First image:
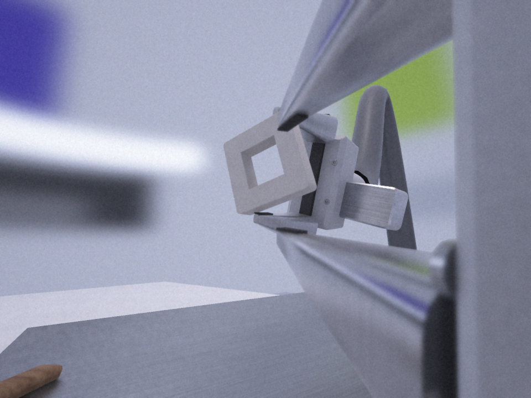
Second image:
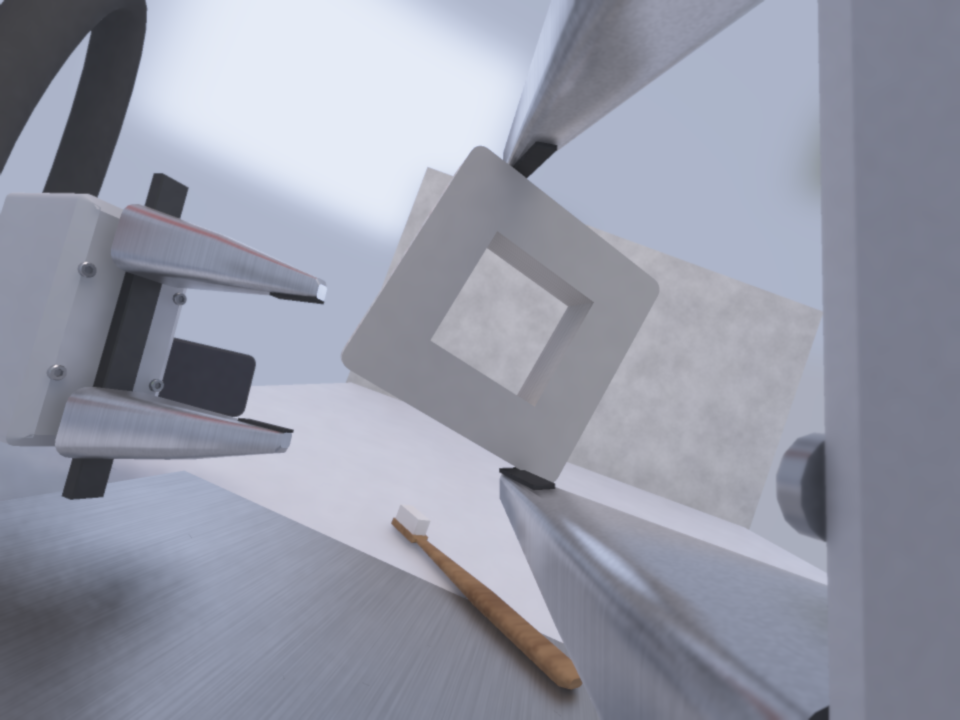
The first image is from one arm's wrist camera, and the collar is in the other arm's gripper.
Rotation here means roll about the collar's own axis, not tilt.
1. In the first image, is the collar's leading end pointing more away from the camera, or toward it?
toward

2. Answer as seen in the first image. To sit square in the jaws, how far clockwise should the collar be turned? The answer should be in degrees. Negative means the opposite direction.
+30

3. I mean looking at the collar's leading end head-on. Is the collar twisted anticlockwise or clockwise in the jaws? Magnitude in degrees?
anticlockwise, 30°
